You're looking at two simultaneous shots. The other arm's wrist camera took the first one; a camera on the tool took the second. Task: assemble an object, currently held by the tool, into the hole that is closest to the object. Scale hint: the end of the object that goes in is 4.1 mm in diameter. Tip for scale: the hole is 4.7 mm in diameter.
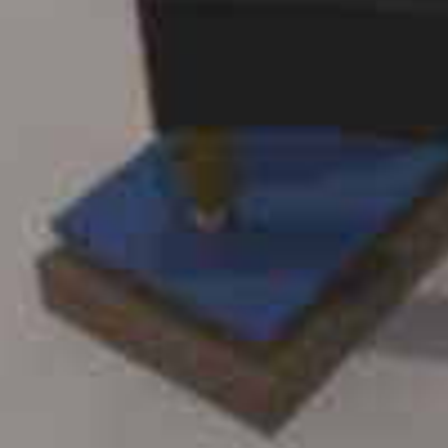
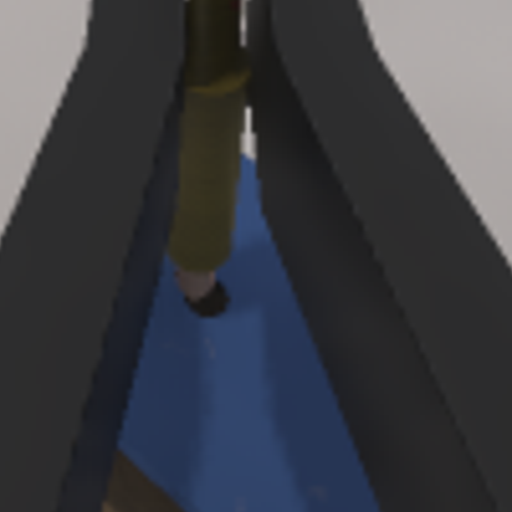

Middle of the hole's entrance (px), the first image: x=218, y=220
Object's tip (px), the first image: x=212, y=226
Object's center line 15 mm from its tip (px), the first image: x=203, y=141
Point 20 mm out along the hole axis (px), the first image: x=206, y=99
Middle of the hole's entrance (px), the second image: x=206, y=296
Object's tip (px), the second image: x=194, y=288
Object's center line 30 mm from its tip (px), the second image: x=210, y=61
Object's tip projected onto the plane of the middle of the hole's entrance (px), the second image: x=194, y=289
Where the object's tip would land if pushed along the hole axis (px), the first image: x=213, y=227
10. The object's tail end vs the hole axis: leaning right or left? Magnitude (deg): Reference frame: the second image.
Left, 3°
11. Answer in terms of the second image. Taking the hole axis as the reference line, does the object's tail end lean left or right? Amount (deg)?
Left, 3°
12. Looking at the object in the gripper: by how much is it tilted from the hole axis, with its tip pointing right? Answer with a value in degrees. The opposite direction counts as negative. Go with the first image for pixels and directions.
0
